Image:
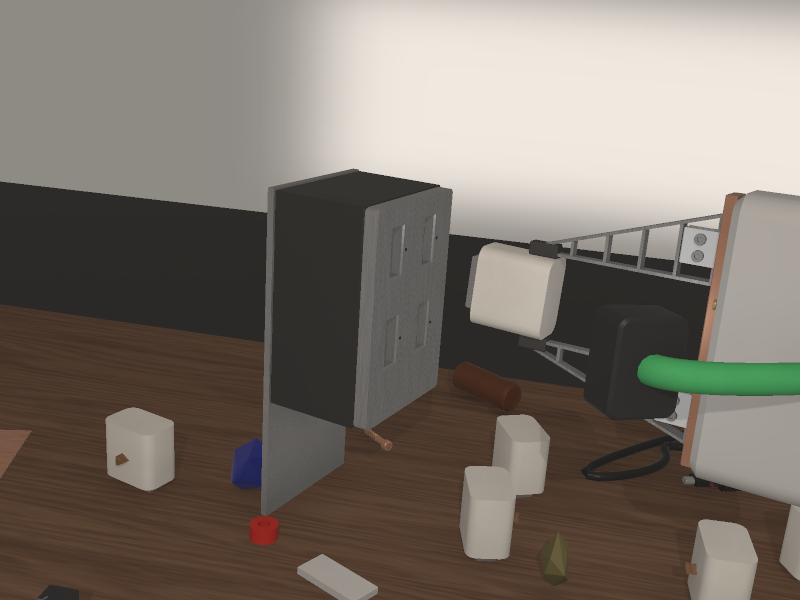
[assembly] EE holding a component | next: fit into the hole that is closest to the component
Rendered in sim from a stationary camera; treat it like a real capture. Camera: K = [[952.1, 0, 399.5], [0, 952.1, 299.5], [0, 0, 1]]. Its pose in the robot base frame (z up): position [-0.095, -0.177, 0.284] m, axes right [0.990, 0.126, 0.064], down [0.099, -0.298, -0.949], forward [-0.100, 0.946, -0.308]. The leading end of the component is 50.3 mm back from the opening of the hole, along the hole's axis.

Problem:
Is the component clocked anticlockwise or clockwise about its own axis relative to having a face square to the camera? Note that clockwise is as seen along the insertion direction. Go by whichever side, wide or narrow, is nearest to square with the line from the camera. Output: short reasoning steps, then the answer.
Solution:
Across its leading end, its midline runs from (469, 303) to (476, 254)
Square to the camera, that would run from (466, 303) to (478, 254)
So it's rolled about 14° anticlockwise
So: anticlockwise
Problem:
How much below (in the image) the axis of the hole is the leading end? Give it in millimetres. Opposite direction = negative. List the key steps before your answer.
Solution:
Leading end at (472, 279), hole at (397, 252)
Gap along the axis ≈ 50.3 mm
Pushed straight in, it lands at (393, 261)
Its miss has a component of 9.7 px toward the bottom of the picture
Scale that way ≈ 1.76 px/mm
Offset = 9.7 / 1.76 = 5.5 mm
So: 5.5
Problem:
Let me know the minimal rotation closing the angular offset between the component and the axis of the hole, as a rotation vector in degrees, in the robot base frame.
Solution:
[-1, -2, -2]
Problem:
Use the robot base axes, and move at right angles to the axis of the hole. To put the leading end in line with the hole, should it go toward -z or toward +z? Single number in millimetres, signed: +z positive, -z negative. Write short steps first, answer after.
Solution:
Move toward the bottom of the picture ≈ -5.5 mm, along [-0.12, -0.28, -0.95]
Move away from the viewer ≈ 2.0 mm, along [0.37, 0.88, -0.30]
z: -5.5 × -0.95 + 2.0 × -0.3 = 4.6 mm
So: 4.6
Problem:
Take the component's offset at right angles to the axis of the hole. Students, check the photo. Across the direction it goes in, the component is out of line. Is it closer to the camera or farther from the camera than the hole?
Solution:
Closer
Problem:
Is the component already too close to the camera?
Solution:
Yes
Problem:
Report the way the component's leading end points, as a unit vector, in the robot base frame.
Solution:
[-0.94, 0.35, 0.03]
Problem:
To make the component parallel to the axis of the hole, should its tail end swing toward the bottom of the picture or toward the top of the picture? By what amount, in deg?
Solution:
up, 1 degree
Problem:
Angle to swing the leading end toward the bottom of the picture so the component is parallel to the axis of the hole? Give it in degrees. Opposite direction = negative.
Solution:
1
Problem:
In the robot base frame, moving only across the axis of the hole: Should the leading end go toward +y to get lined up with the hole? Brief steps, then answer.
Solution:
Move toward the bottom of the picture ≈ -5.5 mm, along [-0.12, -0.28, -0.95]
Move away from the viewer ≈ 2.0 mm, along [0.37, 0.88, -0.30]
y: -5.5 × -0.28 + 2.0 × 0.88 = 3.3 mm
So: yes
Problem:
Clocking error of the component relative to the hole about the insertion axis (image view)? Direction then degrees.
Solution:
CW 4 deg
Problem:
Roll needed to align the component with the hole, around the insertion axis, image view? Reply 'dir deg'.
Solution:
ccw 4
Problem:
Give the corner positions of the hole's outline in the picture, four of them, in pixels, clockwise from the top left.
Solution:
(393, 229), (404, 226), (400, 274), (390, 279)
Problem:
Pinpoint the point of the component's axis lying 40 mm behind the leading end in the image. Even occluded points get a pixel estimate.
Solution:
(542, 295)
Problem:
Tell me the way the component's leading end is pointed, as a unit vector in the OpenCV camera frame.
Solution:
[-0.88, -0.23, 0.42]
